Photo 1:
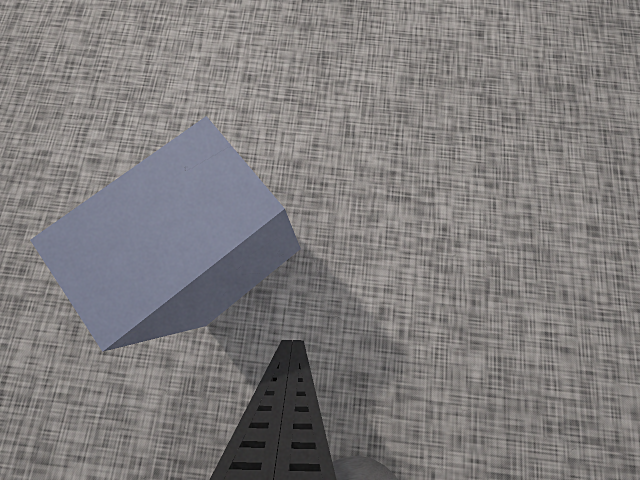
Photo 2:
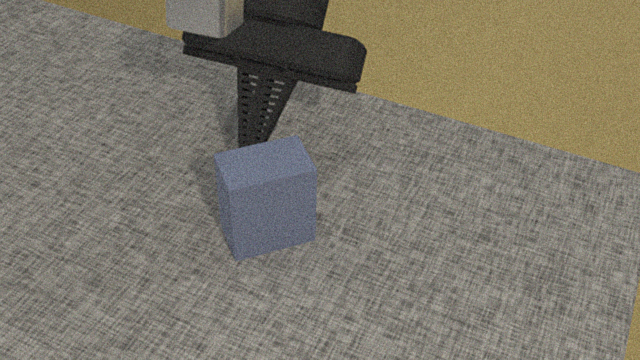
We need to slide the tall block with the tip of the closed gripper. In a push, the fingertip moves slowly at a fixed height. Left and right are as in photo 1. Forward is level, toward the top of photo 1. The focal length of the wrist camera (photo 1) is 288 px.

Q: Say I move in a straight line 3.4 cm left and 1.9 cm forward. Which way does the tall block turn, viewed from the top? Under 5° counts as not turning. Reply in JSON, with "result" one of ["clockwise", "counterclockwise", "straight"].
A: {"result": "clockwise"}

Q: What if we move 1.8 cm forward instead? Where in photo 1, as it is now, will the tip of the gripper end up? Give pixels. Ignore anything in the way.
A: (293, 297)

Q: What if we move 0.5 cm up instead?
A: (291, 348)

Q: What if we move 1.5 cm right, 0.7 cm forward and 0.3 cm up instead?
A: (333, 328)
